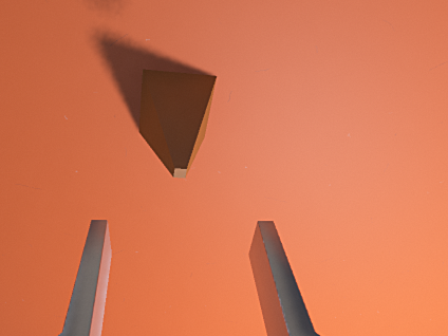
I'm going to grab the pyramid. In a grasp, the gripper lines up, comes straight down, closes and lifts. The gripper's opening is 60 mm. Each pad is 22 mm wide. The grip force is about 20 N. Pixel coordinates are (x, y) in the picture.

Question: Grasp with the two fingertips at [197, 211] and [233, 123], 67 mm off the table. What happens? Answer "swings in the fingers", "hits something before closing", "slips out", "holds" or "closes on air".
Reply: closes on air
